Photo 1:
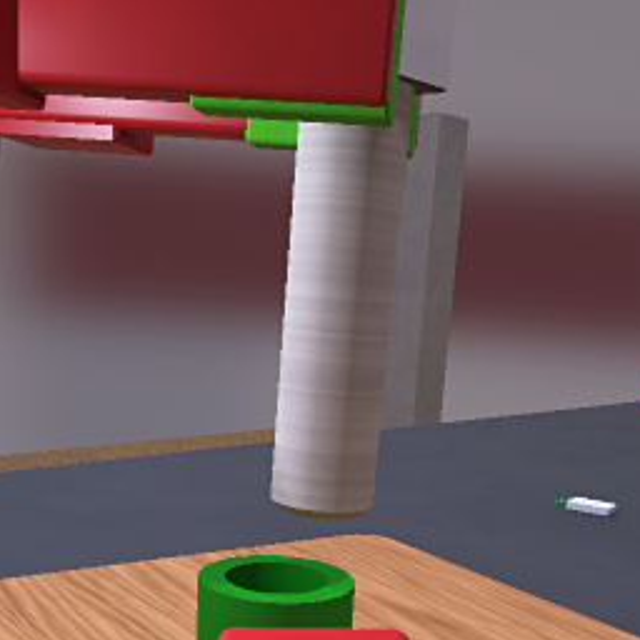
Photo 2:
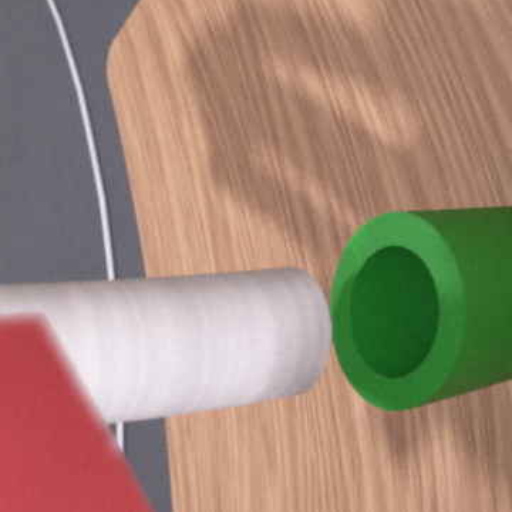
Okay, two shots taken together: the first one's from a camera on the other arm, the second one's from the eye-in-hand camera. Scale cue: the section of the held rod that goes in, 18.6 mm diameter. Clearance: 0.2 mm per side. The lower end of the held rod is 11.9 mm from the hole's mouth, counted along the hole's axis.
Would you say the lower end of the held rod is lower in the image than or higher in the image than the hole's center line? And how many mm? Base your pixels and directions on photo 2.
Lower, 0.8 mm
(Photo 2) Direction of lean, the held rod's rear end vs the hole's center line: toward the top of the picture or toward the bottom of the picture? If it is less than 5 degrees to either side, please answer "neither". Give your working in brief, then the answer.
Leading end at [301, 329]
30 mm back along its center line: [125, 350]
If it were straight, that would be at [128, 347]
The difference has a component of 3.0 px toward the bottom of the picture
At about 7.69 px/mm, that's 3.0 / 7.69 = 0.4 mm
Its rear end leans asin(0.4 / 30) = 1° that way, so its leading end points toward the top of the picture
Final answer: neither
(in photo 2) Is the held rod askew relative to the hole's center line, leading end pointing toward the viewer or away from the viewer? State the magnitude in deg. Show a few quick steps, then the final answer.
If it were straight, the held rod would be seen about 49° from end-on
It's seen about 51° from end-on
Its rear end leans 51 - 49 = 2° away from the viewer, so its leading end points toward the viewer
Final answer: Toward, 2 degrees
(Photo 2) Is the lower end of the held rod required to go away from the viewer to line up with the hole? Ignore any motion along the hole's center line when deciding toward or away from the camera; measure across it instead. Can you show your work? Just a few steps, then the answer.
Photo 2: leading end at [301, 329], hole at [392, 312]
Photo 1: leading end at [320, 511], hole at [276, 577]
Let g be the gap along the axis, d the offset away from photo 2's camera, and s the offset downward in photo 2
s ≈ 0.8 mm
In photo 2 it looks 14.1 mm out along the axis: 0.67 g + 0.74 d = 14.1
In photo 1 it looks 12.5 mm out along the axis: 0.95 g + 0.11 d + 0.28 s = 12.5
Solving: g = 12.0 mm, d = 8.2 mm
Final answer: No
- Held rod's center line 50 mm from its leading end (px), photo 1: [345, 226]
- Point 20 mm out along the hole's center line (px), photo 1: [282, 470]
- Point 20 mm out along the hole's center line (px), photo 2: [295, 325]
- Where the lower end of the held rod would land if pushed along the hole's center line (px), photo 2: [355, 322]
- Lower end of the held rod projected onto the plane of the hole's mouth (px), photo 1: [316, 573]
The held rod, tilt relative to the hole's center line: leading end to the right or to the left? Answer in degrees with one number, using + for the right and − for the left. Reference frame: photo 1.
-1
